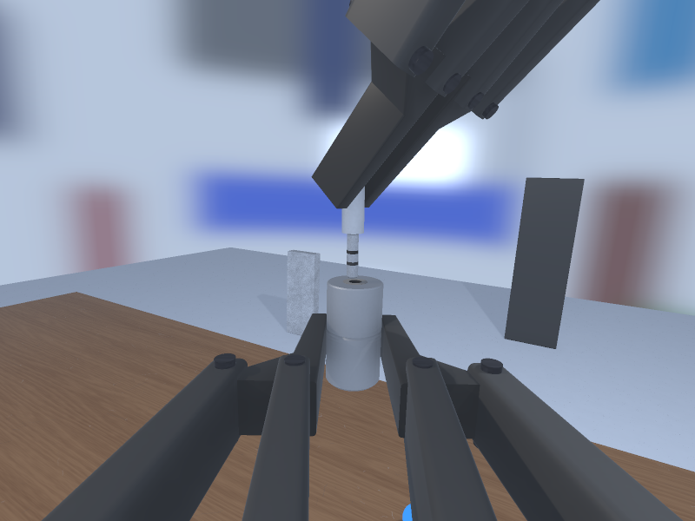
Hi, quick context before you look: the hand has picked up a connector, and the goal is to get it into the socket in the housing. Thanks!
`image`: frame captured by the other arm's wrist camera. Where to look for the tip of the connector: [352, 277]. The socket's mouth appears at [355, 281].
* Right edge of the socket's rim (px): [361, 281]
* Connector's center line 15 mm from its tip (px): [352, 229]
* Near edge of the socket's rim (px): [355, 283]
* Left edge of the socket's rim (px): [348, 281]
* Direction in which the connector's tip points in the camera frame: [-0.01, 0.97, 0.23]
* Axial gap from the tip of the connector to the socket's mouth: 1.7 mm
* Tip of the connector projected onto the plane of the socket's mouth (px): [352, 282]
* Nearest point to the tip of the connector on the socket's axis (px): [355, 276]
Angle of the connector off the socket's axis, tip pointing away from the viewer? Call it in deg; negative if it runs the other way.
2
